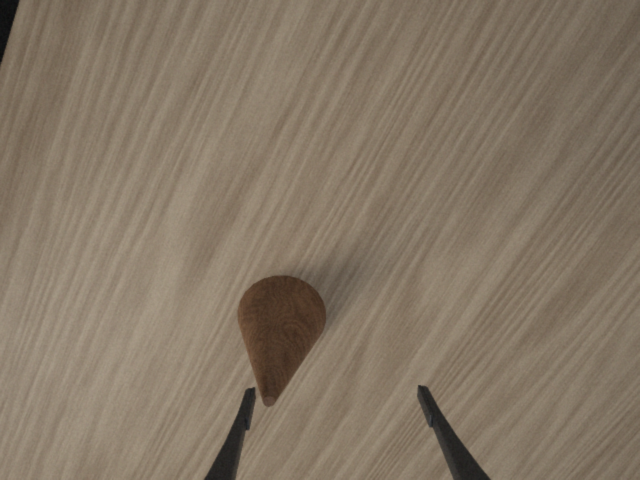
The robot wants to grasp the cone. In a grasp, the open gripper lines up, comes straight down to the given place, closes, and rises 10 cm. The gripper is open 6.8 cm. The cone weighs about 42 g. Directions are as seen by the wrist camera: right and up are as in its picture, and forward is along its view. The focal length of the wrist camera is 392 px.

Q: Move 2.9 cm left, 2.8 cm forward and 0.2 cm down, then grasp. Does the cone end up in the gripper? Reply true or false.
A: true

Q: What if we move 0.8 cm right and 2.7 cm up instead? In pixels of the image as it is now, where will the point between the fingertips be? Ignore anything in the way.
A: (356, 328)

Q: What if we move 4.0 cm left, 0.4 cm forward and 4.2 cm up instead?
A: (243, 289)

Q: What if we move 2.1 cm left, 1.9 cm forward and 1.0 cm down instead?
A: (289, 397)
